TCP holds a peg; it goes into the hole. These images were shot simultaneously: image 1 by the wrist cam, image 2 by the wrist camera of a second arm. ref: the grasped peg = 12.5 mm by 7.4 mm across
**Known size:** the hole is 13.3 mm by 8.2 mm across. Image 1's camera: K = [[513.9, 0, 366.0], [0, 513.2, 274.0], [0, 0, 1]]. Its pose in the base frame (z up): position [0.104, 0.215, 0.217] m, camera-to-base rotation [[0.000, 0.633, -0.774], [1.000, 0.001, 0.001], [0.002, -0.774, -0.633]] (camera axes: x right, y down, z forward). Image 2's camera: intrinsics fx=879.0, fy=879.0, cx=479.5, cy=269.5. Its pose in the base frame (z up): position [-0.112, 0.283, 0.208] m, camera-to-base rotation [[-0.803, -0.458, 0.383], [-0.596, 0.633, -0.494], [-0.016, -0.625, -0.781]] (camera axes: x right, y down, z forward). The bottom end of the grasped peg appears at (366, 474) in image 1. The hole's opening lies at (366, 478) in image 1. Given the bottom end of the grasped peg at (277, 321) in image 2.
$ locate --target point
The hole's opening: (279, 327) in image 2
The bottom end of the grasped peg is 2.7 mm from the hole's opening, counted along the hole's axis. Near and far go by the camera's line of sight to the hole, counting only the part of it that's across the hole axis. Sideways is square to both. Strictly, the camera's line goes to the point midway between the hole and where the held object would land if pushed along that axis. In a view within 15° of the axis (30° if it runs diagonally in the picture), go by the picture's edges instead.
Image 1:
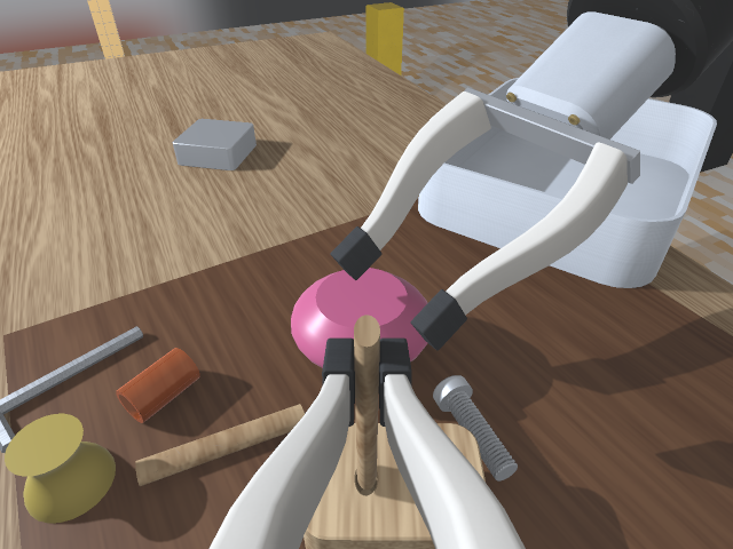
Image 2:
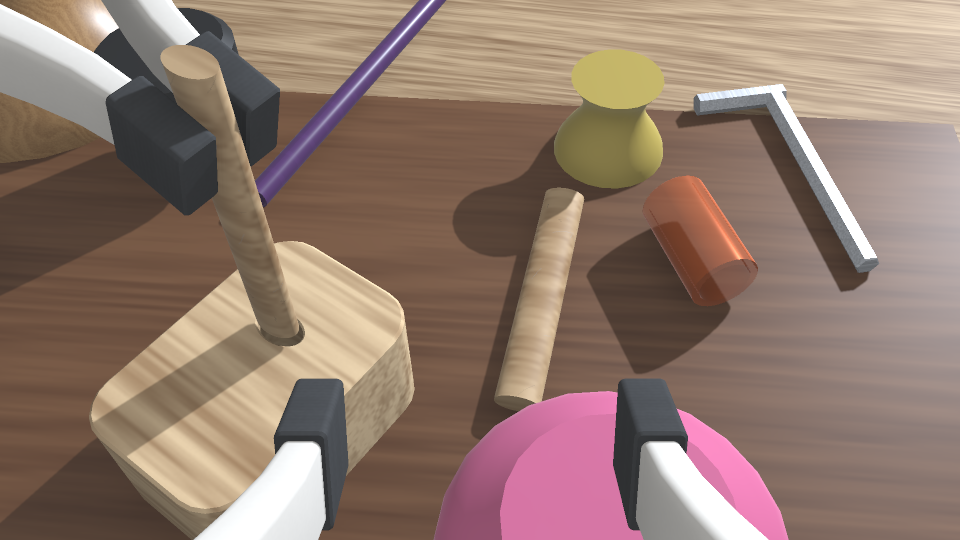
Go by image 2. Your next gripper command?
It's lined up and straight, so push it straight in.

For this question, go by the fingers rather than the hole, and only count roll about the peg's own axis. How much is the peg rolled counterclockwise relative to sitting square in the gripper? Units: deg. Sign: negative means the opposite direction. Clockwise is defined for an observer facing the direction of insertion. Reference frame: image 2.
0
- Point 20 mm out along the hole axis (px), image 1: (366, 448)
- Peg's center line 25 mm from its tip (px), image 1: (366, 436)
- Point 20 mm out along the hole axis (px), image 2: (262, 276)
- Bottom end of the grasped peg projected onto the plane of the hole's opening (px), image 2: (279, 328)
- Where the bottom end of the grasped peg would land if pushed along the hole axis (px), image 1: (366, 477)
